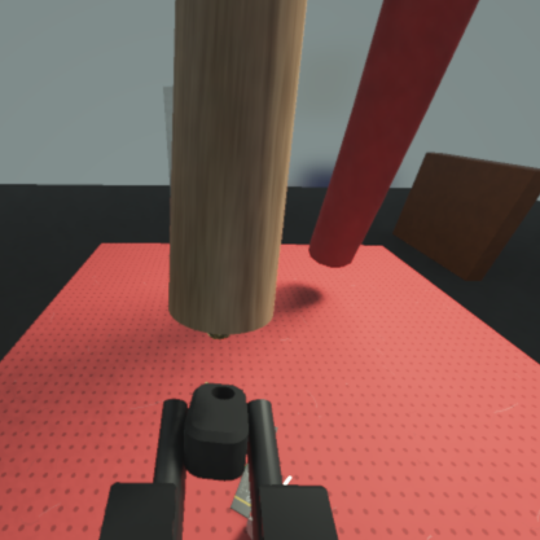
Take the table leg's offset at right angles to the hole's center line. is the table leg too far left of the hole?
yes
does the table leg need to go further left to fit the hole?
no
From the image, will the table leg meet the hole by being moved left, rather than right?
No
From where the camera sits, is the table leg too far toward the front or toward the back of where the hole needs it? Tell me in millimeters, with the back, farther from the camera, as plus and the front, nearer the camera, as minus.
-5.3 mm
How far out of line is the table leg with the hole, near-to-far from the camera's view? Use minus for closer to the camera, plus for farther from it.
-5.3 mm
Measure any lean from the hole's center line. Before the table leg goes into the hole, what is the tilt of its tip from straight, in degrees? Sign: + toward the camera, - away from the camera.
-11°
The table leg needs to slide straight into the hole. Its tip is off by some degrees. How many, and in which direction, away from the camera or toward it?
11 degrees, away from the camera.
